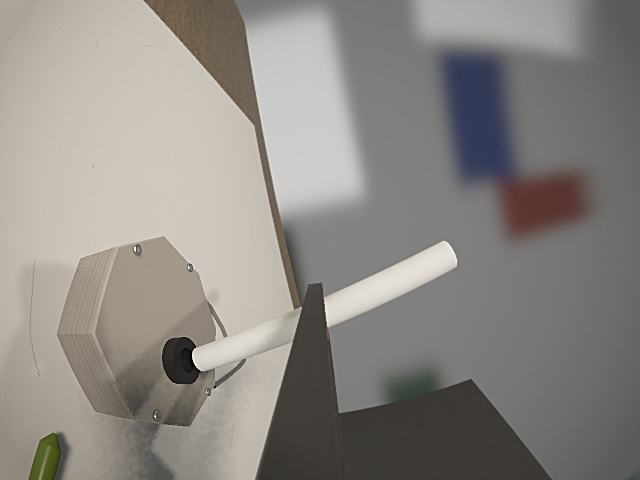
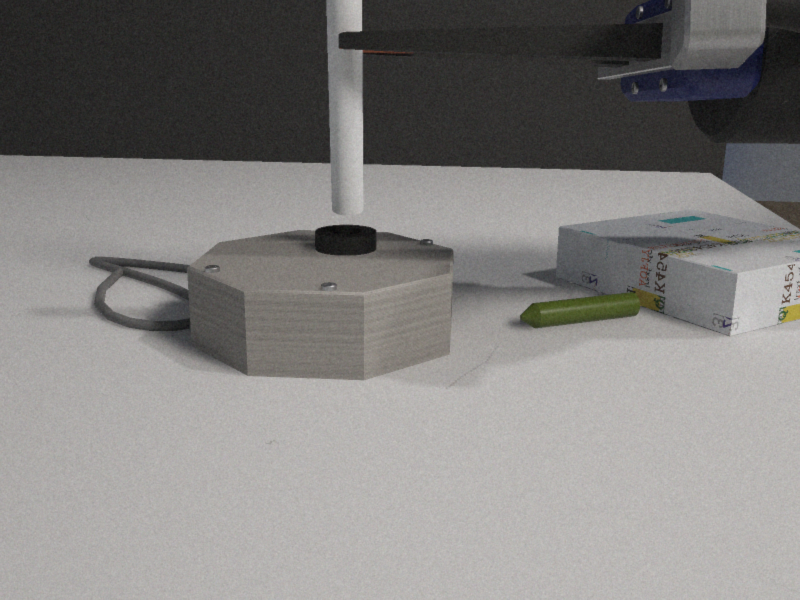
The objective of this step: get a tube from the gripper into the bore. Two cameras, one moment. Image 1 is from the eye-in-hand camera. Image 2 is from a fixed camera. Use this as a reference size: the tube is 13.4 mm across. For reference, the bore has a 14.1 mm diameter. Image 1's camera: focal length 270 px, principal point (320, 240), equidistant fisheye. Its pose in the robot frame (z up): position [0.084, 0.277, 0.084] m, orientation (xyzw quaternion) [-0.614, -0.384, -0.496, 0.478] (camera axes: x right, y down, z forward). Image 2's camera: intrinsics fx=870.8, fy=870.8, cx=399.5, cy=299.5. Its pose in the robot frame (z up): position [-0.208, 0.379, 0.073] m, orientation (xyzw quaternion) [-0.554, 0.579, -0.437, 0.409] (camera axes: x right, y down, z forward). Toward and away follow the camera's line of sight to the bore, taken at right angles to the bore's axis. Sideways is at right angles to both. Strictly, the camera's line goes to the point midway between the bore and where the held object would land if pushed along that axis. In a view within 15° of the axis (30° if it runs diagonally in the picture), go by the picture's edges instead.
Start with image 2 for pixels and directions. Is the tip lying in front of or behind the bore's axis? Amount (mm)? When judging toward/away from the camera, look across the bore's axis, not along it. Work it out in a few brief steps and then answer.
Image 2: tip at (347, 209), bore at (345, 230)
Image 1: tip at (200, 359), bore at (187, 360)
Let g be the gap along the axis, d the offset away from image 2's camera, and s the offset to the right in image 2
s ≈ 0.9 mm
In image 2 it looks 9.2 mm out along the axis: 0.98 g + 0.21 d = 9.2
In image 1 it looks -0.3 mm across the axis (down is positive): 0.8 d + 0.6 s = -0.3
Solving: g = 9.6 mm, d = -1.0 mm
Answer: In front, 1.0 mm
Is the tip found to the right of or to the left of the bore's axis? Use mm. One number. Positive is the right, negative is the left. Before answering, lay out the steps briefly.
Tip at (347, 209), bore at (345, 230)
Gap along the axis ≈ 9.6 mm
Pushed straight in, it lands at (347, 231)
Its miss has a component of 2.0 px to the right
Scale that way ≈ 2.33 px/mm
Offset = 2.0 / 2.33 = 0.9 mm
Answer: +0.9
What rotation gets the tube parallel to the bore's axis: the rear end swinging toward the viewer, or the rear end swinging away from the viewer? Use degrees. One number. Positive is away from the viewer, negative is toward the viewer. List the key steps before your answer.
If it were straight, the tube would be seen about 79° from end-on
It's seen about 66° from end-on
Its rear end leans 79 - 66 = 13° toward the viewer, so its tip points away from the viewer
Answer: +13
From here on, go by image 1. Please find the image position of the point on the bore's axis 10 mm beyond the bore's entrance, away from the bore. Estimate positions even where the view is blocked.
(202, 359)
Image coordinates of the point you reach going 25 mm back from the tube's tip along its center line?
(237, 346)
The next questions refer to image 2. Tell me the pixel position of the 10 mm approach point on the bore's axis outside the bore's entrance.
(345, 207)
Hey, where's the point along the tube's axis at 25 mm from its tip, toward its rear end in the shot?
(346, 153)
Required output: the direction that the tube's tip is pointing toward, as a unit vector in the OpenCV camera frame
[-0.01, 0.87, 0.50]
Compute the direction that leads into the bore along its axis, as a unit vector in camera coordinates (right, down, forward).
[-0.01, 0.96, 0.28]
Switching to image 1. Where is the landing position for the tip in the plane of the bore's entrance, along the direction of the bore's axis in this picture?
(186, 360)
